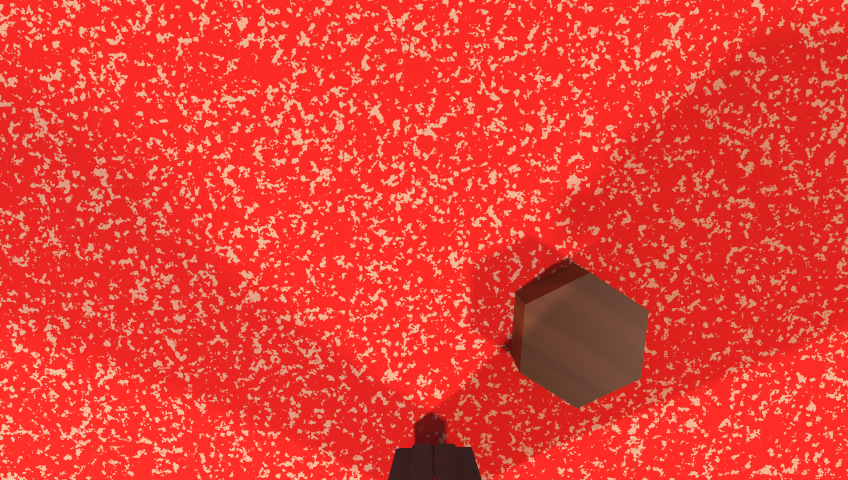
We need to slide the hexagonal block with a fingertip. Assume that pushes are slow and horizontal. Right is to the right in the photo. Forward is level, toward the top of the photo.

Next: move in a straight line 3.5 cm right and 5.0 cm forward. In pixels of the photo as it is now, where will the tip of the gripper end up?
[556, 321]

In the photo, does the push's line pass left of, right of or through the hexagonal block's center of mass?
Left of it

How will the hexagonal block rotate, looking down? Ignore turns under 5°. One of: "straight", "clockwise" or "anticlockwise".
clockwise
